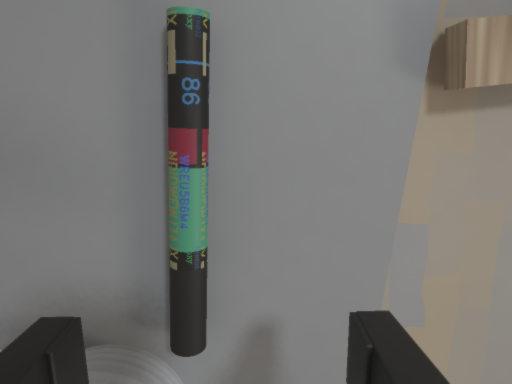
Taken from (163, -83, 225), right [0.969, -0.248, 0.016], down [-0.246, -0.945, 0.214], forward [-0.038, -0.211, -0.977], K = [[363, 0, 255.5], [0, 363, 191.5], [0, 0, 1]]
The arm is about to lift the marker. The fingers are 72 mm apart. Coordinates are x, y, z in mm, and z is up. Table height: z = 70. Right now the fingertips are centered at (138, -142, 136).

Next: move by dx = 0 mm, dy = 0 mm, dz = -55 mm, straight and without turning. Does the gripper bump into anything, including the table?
No.

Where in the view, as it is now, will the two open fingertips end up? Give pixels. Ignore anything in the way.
(143, 268) and (313, 265)

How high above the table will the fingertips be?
11 mm
